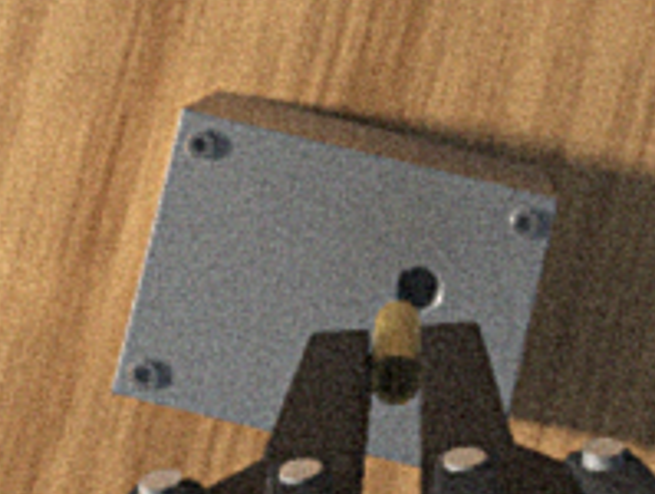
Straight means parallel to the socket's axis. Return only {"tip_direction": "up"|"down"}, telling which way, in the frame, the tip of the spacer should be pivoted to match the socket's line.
{"tip_direction": "down"}
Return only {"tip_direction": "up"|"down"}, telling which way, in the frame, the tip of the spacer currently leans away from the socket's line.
{"tip_direction": "up"}
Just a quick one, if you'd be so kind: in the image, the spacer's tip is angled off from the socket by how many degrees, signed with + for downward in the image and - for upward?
-2.5°
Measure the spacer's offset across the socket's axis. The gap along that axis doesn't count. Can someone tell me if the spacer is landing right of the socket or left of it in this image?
It's landing left of it.
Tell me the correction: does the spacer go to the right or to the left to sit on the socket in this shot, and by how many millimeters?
To the right, 3.0 millimeters
